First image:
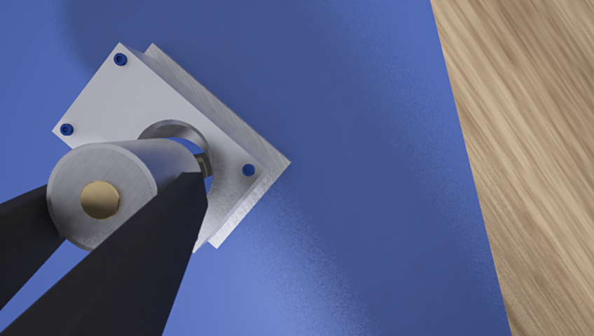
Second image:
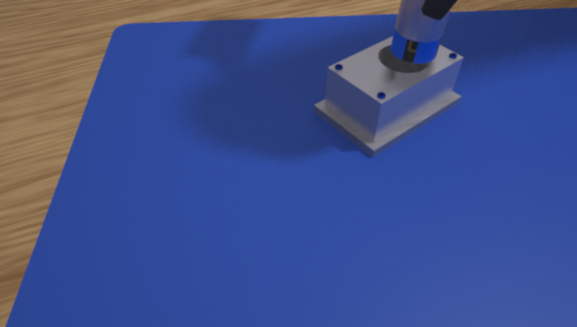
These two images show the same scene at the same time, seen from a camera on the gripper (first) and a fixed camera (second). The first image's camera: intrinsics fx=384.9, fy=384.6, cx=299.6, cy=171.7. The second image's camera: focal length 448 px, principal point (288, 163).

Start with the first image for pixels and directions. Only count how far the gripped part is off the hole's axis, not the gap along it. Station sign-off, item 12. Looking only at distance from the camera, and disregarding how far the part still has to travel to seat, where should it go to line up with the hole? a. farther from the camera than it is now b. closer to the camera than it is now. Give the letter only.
a
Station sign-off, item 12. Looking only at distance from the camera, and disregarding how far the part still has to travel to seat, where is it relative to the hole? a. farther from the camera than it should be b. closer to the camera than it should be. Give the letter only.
b
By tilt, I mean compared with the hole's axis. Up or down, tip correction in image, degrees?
Down 1.9°
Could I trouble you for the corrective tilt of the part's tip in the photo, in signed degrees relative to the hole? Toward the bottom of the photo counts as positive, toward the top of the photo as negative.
+1.9°
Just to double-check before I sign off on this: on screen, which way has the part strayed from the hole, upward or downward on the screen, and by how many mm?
Downward, 6.2 mm
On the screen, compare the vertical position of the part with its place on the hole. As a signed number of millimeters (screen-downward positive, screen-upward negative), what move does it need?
-6.2 mm
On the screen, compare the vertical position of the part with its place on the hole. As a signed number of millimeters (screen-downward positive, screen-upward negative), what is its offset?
+6.2 mm
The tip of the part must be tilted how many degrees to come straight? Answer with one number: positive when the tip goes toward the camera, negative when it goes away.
+1.6°
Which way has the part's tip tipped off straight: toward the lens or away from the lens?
Away from the lens, by 1.6°.
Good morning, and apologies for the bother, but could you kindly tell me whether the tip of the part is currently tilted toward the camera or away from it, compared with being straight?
Away
